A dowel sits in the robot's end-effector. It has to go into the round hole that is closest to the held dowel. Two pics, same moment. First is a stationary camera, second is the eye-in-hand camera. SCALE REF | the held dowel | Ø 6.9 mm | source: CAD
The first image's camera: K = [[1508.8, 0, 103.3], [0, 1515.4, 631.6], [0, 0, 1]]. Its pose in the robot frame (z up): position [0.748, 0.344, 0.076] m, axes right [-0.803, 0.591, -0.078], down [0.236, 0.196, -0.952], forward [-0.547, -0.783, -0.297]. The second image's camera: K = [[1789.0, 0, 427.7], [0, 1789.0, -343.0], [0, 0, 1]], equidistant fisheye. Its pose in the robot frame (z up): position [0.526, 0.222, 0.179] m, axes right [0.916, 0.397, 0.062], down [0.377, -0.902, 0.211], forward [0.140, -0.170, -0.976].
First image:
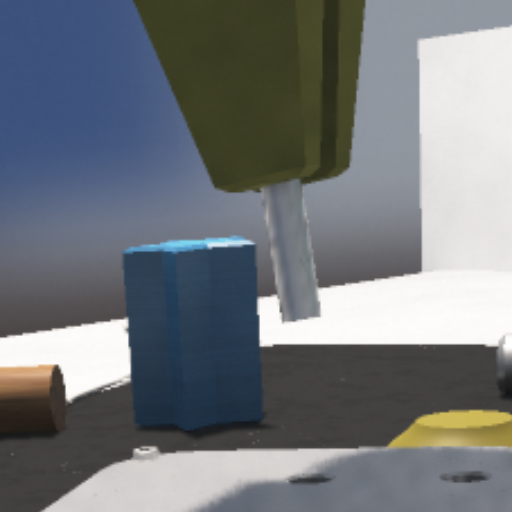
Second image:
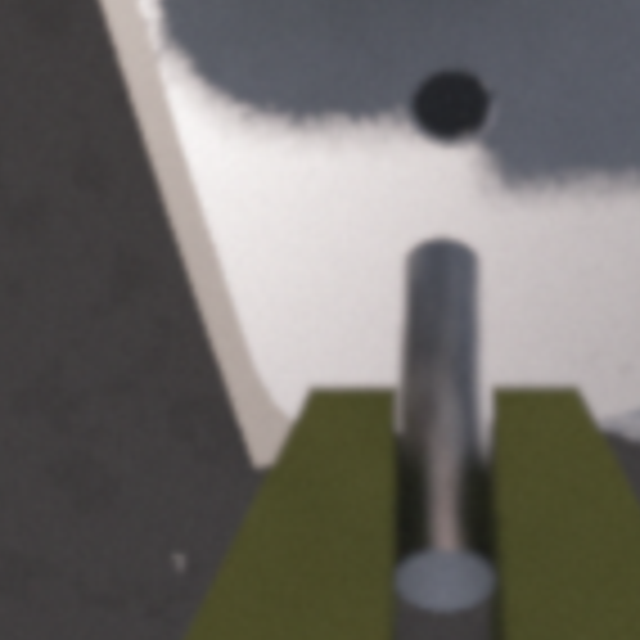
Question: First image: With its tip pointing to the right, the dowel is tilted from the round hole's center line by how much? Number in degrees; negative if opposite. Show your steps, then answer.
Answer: Tip at (301, 319)
20 mm back along its center line: (283, 200)
If it were straight, that would be at (297, 198)
The difference has a component of 14.1 px to the left
At about 5.99 px/mm, that's 14.1 / 5.99 = 2.4 mm
Its rear end leans asin(2.4 / 20) = 7° that way, so its tip points to the right
Final answer: +7

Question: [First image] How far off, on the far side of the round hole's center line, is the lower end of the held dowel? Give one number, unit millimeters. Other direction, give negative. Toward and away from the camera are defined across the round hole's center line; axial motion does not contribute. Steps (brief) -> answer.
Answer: The first image: tip at (301, 319), round hole at (310, 478)
The second image: tip at (441, 267), round hole at (452, 109)
Let g be the gap along the axis, d the offset away from the first image's camera, and s the offset to the right in the first image
s ≈ -0.4 mm
In the first image it looks 27.0 mm out along the axis: 0.98 g + 0.21 d = 27.0
In the second image it looks -3.1 mm across the axis (right is positive): -0.97 d - 0.25 s = -3.1
Solving: g = 26.8 mm, d = 3.3 mm
Final answer: +3.3

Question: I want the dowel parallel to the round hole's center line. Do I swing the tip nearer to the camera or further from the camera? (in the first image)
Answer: Further
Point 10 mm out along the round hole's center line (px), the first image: (308, 421)
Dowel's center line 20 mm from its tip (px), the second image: (443, 434)
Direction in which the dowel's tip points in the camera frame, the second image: [0.00, -0.36, 0.93]
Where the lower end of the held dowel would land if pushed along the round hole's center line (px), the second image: (422, 125)
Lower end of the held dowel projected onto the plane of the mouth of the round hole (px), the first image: (307, 474)
